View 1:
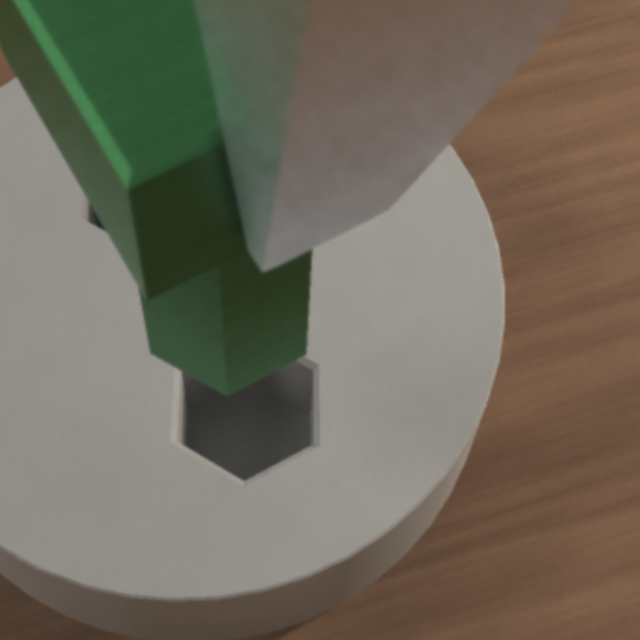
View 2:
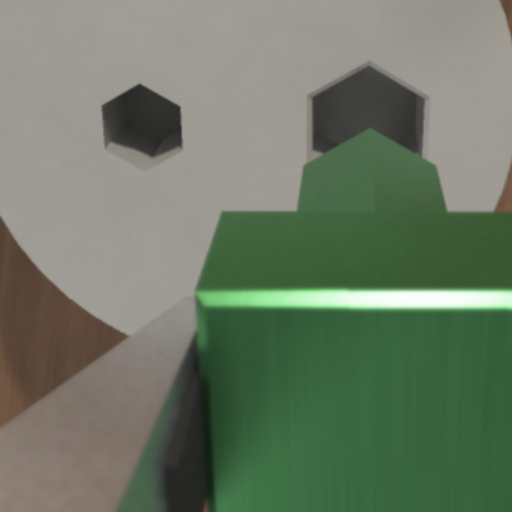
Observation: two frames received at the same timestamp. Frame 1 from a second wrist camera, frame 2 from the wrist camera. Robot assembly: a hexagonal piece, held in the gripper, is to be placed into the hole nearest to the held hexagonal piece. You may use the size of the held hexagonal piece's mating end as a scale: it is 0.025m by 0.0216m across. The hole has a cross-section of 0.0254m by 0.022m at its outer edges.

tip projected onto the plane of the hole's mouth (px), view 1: (234, 405)
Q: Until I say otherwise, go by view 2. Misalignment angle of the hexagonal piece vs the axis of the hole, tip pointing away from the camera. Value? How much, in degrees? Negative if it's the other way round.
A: 0
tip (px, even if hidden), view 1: (229, 316)
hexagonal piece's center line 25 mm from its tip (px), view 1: (224, 232)
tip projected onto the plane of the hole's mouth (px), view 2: (365, 139)
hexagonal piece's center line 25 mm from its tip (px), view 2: (371, 255)
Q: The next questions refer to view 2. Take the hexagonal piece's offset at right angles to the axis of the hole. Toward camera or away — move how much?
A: 1.7 mm toward the camera.
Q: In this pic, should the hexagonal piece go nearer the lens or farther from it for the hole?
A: Nearer
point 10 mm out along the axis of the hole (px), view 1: (244, 380)
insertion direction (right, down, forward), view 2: [0.00, -0.40, 0.92]
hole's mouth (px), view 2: (367, 131)
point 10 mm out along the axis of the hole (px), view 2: (368, 145)
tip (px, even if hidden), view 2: (369, 199)
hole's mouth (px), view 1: (245, 403)
